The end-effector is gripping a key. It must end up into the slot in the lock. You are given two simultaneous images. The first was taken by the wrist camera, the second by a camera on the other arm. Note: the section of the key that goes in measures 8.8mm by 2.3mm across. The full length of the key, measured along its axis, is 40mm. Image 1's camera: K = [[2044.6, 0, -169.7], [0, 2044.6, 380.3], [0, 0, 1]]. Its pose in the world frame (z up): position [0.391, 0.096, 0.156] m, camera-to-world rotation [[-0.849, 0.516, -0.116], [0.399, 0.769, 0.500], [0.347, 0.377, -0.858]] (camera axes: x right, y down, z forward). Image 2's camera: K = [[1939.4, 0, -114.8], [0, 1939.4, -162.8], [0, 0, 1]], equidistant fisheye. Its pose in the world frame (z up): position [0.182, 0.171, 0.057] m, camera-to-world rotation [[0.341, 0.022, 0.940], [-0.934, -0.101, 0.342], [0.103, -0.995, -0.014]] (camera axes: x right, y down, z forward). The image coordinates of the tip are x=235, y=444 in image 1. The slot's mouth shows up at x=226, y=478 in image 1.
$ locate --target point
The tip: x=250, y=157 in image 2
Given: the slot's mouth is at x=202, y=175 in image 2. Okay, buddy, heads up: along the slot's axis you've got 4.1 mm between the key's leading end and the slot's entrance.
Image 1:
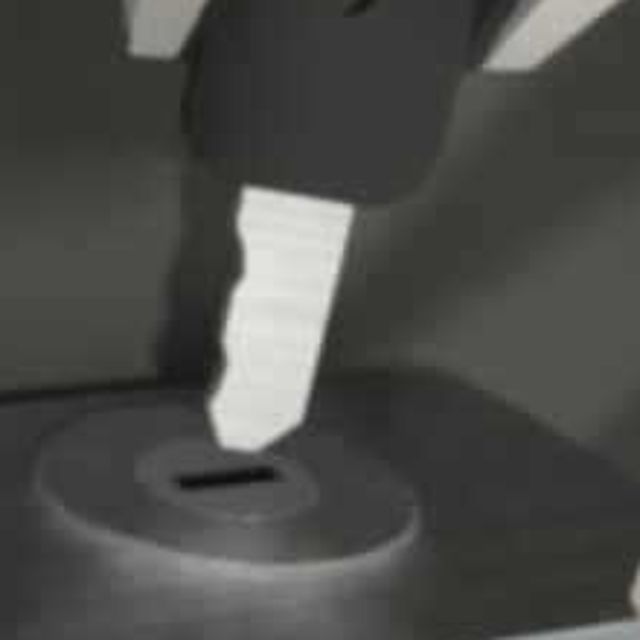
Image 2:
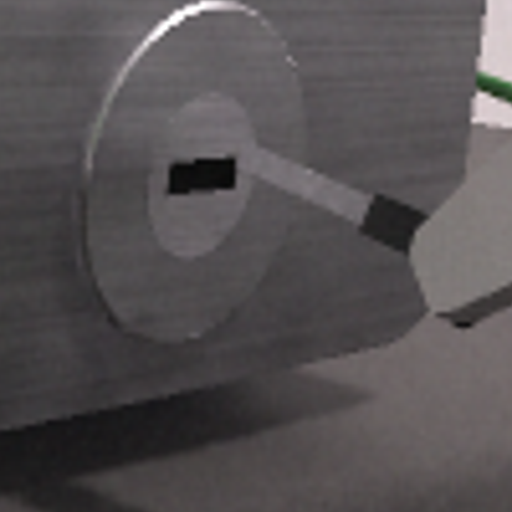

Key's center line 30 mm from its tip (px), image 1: x=324, y=70
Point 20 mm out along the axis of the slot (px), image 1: x=259, y=245
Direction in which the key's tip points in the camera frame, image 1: [-0.18, 0.96, 0.22]
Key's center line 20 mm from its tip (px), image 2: x=412, y=231
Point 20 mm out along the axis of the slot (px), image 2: x=390, y=222
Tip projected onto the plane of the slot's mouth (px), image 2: x=214, y=149
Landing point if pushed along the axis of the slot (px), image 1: x=228, y=491
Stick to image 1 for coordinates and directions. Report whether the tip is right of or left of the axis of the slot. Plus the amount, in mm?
Right, 0.3 mm
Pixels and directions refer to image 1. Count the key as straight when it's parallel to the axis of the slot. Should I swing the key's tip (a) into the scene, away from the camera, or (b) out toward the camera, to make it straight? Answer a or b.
a
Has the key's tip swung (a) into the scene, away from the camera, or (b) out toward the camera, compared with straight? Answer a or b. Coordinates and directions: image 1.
b
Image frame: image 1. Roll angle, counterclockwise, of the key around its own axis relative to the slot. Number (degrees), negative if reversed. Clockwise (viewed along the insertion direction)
-17.9
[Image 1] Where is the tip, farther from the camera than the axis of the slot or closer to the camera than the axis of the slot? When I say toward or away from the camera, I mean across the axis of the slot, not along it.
Closer
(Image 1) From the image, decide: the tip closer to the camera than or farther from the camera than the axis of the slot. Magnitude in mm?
Closer, 2.6 mm
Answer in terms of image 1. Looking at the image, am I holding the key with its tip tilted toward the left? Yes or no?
Yes
